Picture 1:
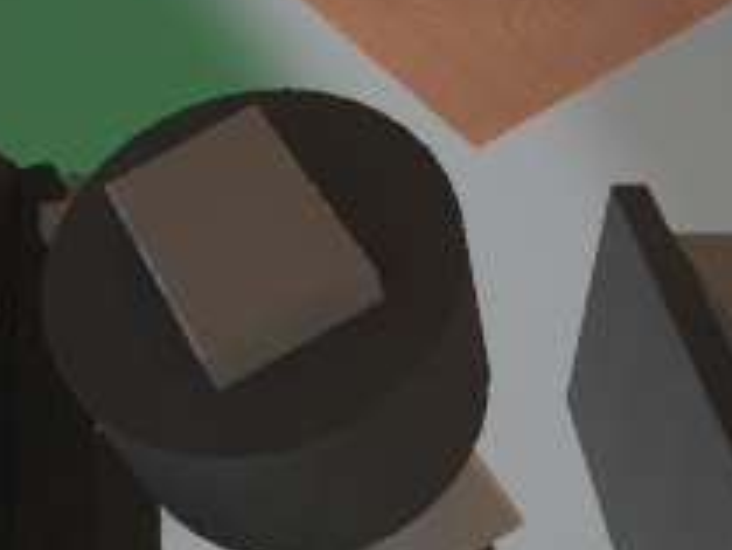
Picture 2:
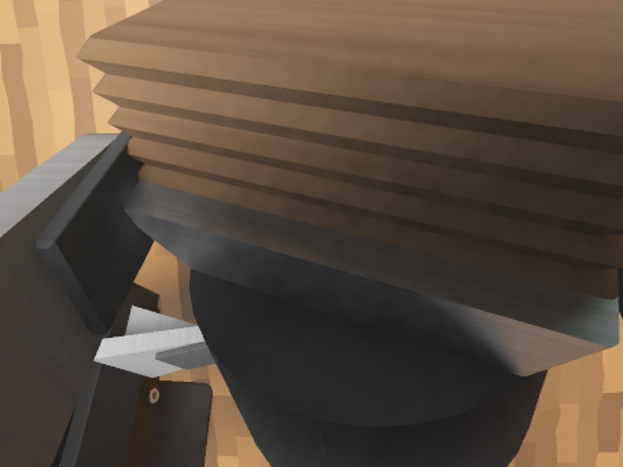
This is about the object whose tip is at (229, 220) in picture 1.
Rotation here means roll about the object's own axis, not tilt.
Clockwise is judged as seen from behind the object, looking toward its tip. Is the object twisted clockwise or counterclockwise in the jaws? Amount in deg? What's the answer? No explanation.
clockwise, 22°
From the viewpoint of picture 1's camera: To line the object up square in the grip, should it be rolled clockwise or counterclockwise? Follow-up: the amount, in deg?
clockwise, 22°
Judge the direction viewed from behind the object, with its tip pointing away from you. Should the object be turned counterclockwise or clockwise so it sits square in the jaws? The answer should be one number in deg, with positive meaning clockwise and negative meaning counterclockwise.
-22
